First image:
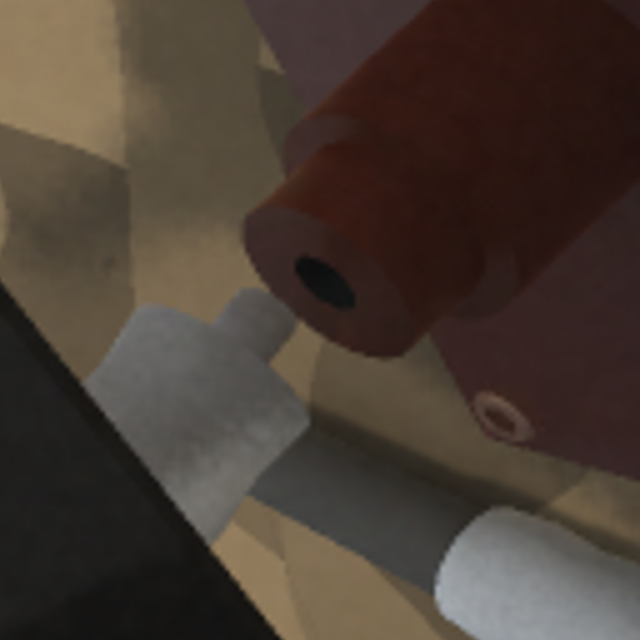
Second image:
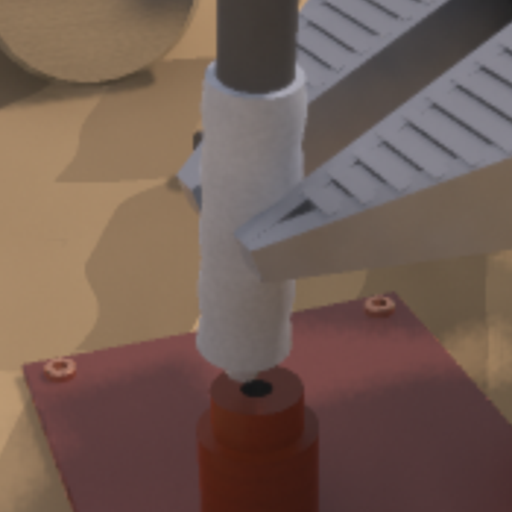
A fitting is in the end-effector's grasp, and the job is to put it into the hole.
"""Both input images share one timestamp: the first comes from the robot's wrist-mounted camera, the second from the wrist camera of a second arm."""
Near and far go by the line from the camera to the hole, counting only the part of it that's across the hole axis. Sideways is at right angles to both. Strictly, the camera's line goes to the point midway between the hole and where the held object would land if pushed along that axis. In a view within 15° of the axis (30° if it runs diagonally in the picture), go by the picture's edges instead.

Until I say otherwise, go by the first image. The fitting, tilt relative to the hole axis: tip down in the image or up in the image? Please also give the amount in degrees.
7.4° up
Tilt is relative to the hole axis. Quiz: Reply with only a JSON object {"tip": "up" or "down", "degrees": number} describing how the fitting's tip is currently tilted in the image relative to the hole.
{"tip": "up", "degrees": 7.4}
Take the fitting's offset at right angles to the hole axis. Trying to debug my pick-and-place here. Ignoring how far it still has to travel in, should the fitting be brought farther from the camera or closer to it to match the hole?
Closer
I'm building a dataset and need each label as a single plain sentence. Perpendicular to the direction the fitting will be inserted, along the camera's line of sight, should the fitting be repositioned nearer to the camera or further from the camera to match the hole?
It should be repositioned nearer to the camera.
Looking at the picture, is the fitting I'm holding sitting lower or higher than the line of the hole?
higher
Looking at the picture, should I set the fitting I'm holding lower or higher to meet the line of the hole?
lower
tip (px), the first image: (269, 307)
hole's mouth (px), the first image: (324, 283)
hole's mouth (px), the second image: (256, 388)
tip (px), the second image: (242, 372)
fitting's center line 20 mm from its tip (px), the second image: (248, 242)
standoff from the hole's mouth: 2.8 mm
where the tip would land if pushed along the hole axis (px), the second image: (243, 390)
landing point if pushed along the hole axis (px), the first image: (302, 277)
